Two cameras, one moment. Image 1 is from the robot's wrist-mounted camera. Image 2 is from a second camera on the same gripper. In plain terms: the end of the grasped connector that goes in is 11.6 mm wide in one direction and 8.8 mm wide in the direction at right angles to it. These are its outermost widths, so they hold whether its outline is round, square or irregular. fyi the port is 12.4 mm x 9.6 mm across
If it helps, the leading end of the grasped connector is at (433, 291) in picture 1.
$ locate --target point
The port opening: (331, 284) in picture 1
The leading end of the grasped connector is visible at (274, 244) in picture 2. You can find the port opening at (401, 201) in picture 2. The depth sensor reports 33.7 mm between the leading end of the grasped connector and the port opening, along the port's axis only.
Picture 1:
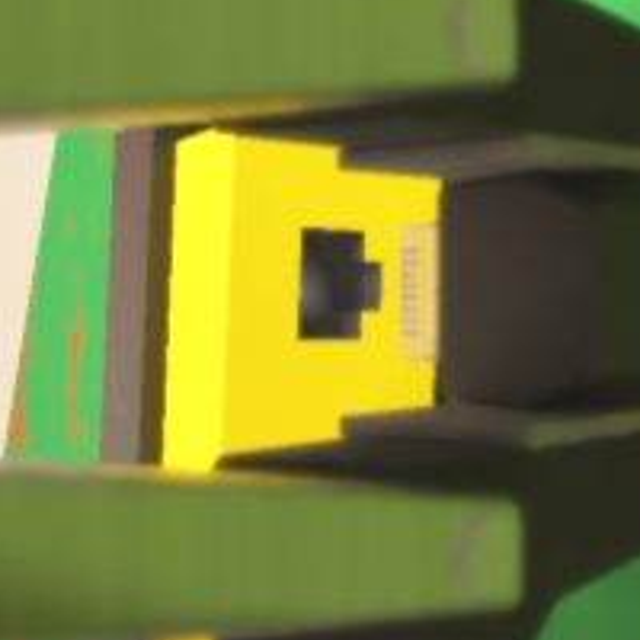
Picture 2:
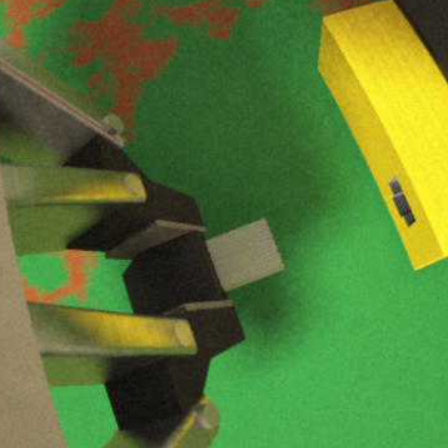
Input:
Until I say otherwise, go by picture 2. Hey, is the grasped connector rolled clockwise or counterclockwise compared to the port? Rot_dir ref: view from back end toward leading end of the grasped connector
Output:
Counterclockwise
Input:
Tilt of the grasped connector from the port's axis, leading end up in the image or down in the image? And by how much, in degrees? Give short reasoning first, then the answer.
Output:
Leading end at (274, 244)
30 mm back along its center line: (156, 289)
If it were straight, that would be at (156, 290)
The difference has a component of 0.2 px up in the image
At about 4.2 px/mm, that's 0.2 / 4.2 = 0.0 mm
Its back end leans asin(0.0 / 30) = 0° that way
Answer: 0 degrees
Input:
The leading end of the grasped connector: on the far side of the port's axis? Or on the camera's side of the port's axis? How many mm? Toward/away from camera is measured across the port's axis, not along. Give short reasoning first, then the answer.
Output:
Picture 2: leading end at (274, 244), port at (401, 201)
Picture 1: leading end at (433, 291), port at (331, 284)
Let g be the gap along the axis, d the offset away from picture 2's camera, and s the offset downward in picture 2
s ≈ -1.6 mm
In picture 2 it looks 30.8 mm out along the axis: 0.94 g + 0.34 d = 30.8
In picture 1 it looks 8.8 mm out along the axis: 0.34 g + 0.91 d + 0.23 s = 8.8
Solving: g = 33.7 mm, d = -2.5 mm
Answer: 2.5 mm to the camera's side
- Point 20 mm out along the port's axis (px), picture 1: (402, 282)
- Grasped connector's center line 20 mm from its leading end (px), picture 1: (540, 290)
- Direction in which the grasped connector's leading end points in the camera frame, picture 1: [-0.54, 0.03, 0.84]
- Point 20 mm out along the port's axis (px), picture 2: (329, 229)
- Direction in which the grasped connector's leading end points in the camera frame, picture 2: [0.93, -0.36, -0.11]
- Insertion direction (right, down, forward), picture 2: [0.93, -0.36, -0.10]
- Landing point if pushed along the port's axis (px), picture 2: (402, 194)
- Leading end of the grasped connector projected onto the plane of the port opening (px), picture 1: (306, 293)
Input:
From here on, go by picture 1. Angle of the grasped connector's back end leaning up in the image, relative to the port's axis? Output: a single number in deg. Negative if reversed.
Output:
0
